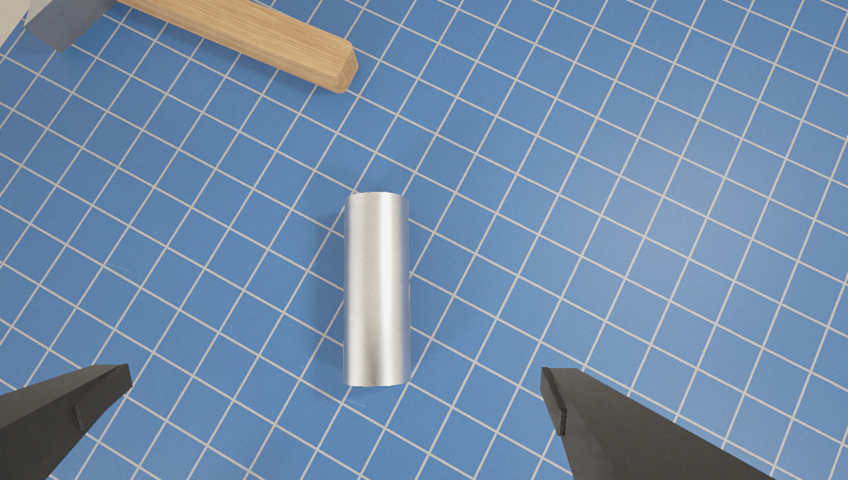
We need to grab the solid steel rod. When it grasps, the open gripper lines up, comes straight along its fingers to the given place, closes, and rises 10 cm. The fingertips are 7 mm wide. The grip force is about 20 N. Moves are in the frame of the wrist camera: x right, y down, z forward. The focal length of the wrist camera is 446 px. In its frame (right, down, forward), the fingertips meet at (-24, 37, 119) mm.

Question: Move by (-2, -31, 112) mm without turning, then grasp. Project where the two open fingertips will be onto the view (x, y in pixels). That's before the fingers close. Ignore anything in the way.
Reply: (269, 249) and (480, 249)

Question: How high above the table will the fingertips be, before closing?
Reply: 28 mm

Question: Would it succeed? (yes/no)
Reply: no
